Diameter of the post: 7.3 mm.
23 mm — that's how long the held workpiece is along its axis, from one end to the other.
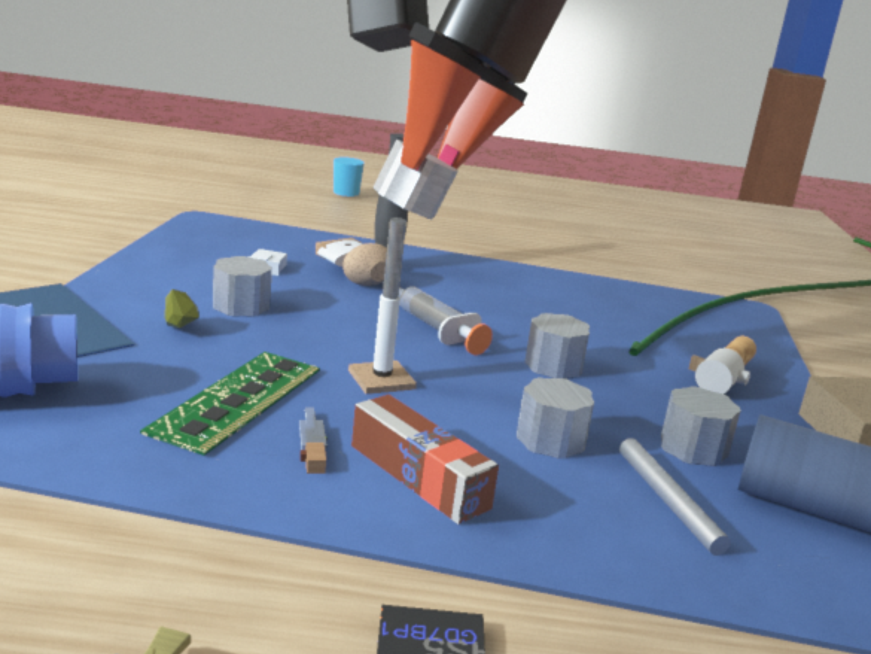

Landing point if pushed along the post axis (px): (402, 221)
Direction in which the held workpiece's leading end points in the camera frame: [-0.46, 0.86, 0.21]
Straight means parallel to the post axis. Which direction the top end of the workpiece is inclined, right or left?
It is inclined to the right.
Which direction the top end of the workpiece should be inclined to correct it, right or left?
It should be inclined to the left.
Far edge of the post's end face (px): (398, 217)
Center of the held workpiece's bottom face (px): (404, 203)
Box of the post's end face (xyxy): [390, 217, 406, 222]
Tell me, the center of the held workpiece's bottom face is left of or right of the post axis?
Right
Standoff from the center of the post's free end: 8.0 mm
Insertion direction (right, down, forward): [-0.12, 0.92, 0.37]
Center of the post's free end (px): (398, 220)
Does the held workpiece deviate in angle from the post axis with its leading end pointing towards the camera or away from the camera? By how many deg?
Towards, 8°
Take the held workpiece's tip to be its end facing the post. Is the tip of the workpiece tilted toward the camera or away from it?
toward
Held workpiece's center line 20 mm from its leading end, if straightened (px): (408, 158)
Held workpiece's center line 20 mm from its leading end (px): (424, 162)
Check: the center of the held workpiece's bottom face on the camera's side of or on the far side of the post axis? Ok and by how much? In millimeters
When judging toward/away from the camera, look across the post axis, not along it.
Can't tell exactly from this view: probably between 3.0 mm to the camera's side and 7.0 mm to the far side. I'd look again from closer, or from another side.
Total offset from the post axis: 1.9 mm
